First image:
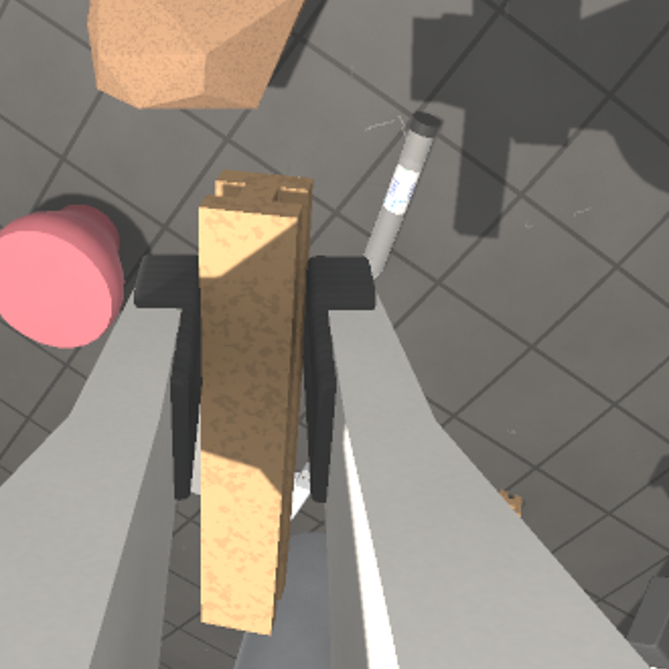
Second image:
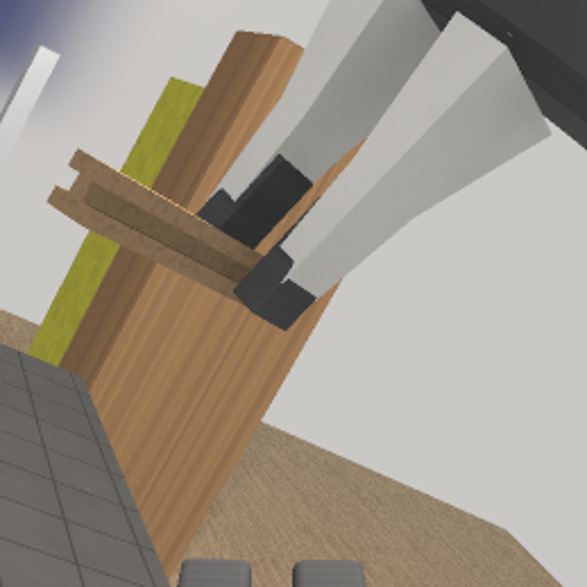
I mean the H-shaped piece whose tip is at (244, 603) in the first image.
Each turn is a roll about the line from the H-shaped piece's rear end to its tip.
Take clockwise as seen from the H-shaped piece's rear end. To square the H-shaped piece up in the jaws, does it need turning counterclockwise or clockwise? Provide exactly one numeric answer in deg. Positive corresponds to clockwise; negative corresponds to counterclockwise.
-12

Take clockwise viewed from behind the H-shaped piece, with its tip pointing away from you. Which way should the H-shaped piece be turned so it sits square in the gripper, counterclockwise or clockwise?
Counterclockwise
